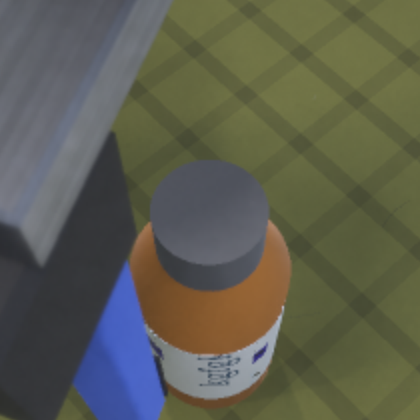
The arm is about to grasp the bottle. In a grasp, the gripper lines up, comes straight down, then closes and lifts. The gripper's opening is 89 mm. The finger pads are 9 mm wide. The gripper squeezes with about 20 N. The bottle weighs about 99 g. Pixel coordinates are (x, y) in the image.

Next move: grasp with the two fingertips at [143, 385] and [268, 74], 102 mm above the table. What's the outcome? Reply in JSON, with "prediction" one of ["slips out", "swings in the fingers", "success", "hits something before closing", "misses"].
{"prediction": "success"}
